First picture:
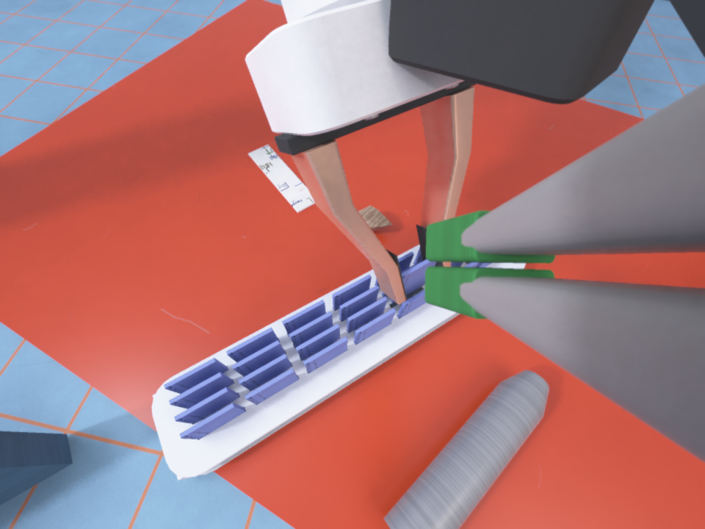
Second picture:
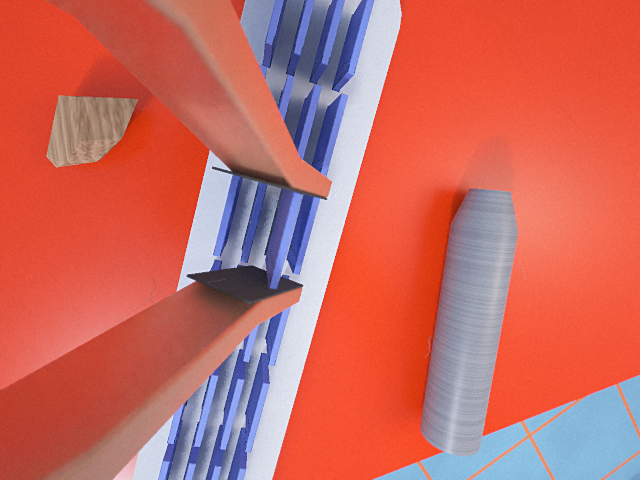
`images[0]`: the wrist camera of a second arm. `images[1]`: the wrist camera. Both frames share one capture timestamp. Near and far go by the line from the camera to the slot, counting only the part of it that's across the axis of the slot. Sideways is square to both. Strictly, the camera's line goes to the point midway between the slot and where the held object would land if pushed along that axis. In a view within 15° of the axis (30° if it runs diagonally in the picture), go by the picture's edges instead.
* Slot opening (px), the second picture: [276, 221]
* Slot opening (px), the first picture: [406, 296]
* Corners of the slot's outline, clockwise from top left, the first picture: [388, 304], [421, 285], [424, 289], [391, 308]
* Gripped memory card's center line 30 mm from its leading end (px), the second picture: [284, 240]
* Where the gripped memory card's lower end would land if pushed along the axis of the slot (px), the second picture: [276, 222]
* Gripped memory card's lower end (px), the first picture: [408, 292]
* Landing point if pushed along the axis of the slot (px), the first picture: [406, 296]
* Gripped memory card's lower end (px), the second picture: [277, 224]
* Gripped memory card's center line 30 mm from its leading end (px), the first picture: [418, 267]
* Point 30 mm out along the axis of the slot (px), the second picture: [283, 234]
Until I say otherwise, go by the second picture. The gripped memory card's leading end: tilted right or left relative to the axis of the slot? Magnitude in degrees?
0 deg
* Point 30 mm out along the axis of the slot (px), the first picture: [416, 273]
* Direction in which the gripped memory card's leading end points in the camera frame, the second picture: [-0.18, -0.16, 0.97]
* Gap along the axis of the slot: 7 mm
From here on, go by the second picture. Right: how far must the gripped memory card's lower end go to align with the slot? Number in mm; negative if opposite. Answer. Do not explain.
0
